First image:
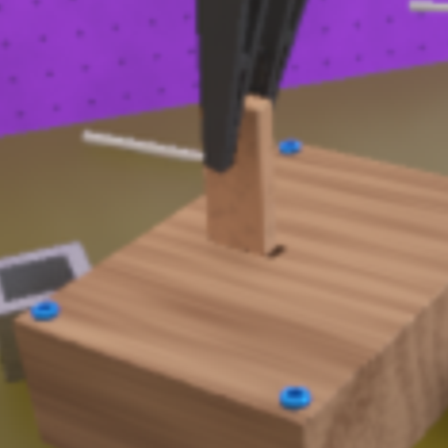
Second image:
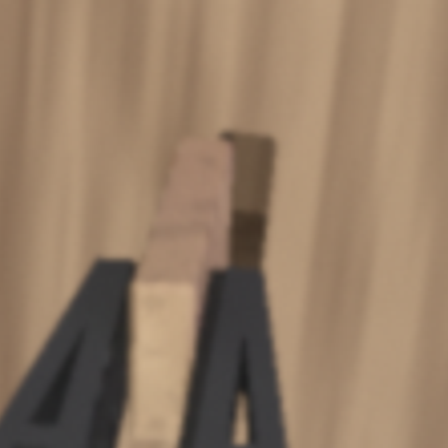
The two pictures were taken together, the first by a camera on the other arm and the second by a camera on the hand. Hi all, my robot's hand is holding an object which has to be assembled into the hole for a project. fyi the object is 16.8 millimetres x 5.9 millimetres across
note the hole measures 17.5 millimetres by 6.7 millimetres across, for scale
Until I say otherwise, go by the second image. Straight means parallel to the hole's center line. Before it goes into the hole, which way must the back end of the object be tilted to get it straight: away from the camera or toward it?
The back end must be tilted 3° toward the camera.
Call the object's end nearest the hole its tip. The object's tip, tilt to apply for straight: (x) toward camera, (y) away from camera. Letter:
y
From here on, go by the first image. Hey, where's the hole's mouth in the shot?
(252, 245)
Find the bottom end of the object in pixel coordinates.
(242, 244)
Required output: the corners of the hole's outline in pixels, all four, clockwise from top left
(216, 243), (232, 232), (289, 247), (273, 259)
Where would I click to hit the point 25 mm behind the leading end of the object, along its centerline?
(237, 151)
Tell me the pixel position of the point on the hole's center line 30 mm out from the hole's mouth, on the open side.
(241, 134)
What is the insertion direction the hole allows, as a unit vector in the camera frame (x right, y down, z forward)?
[0.05, 0.83, 0.55]
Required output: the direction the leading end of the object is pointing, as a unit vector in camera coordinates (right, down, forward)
[0.00, 0.82, 0.57]
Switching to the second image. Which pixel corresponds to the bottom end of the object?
(204, 206)
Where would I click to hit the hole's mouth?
(239, 206)
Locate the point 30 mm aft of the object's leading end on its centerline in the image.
(171, 325)
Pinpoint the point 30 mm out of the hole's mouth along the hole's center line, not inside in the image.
(209, 309)
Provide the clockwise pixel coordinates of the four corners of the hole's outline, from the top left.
(218, 129), (278, 136), (260, 280), (203, 273)
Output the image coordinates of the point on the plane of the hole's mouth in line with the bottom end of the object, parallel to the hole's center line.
(206, 200)
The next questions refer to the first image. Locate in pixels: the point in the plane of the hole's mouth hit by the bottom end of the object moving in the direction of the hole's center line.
(242, 252)
